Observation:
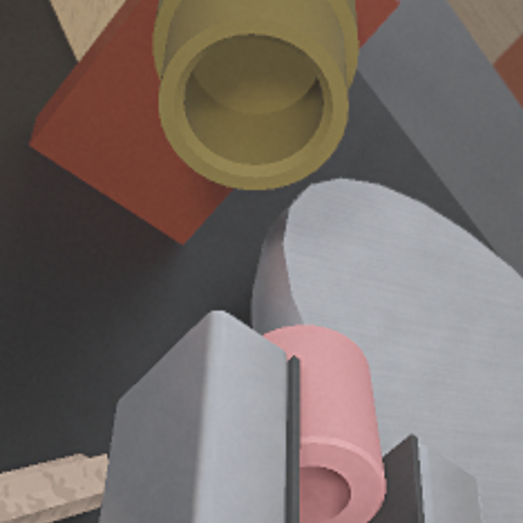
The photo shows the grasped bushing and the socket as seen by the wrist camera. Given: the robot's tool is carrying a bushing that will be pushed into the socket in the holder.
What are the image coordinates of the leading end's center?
(301, 380)
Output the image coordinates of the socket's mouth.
(253, 108)
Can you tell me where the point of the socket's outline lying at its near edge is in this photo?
(253, 42)
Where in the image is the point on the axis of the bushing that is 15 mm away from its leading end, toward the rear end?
(308, 466)
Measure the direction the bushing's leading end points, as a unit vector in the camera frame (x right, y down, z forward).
[-0.06, -0.68, 0.73]
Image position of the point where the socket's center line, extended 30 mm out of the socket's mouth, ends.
(248, 231)
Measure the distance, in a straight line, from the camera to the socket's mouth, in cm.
19.6 cm
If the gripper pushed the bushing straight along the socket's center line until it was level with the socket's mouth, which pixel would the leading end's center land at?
(299, 185)
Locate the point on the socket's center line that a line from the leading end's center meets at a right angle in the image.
(245, 297)
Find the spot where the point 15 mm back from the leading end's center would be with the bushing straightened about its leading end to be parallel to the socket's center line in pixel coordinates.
(301, 466)
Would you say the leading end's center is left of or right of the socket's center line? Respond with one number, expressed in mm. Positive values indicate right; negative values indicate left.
6.5
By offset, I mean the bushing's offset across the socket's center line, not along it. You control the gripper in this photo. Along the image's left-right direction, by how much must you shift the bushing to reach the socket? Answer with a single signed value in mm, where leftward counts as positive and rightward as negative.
+6.5 mm
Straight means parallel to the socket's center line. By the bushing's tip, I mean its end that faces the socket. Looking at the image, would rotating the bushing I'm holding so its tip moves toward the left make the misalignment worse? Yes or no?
Yes
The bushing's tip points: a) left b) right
a
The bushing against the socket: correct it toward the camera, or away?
toward the camera
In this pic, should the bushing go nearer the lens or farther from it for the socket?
Nearer
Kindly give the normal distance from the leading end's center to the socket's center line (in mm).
13.7 mm
